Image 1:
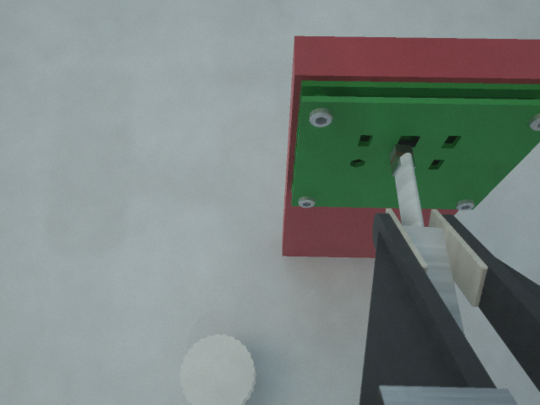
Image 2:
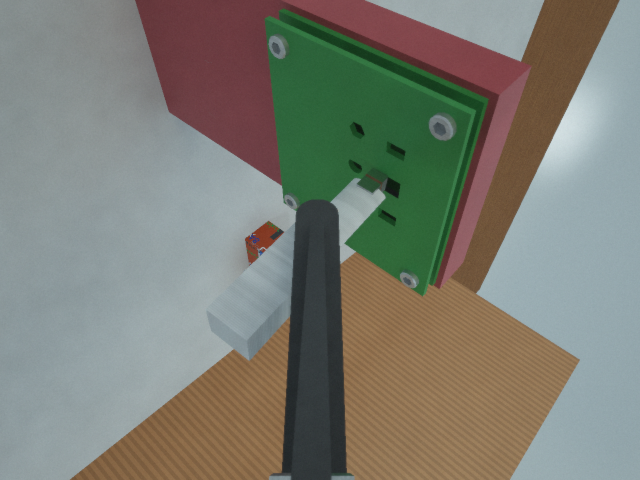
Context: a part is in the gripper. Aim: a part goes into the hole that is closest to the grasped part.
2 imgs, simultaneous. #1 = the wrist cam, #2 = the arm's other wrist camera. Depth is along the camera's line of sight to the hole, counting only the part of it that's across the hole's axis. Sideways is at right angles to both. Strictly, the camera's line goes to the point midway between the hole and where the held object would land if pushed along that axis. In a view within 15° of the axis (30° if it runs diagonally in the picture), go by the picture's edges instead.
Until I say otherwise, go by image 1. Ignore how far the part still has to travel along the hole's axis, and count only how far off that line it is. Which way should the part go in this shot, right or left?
It should go right.

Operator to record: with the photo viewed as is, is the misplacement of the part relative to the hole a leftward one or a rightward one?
Leftward

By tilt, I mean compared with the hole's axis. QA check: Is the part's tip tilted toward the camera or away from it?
The tip is tilted 5° away from the camera.

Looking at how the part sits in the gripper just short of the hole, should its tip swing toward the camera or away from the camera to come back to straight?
Its tip should swing 5° toward the camera.

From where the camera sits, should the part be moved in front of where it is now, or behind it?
in front
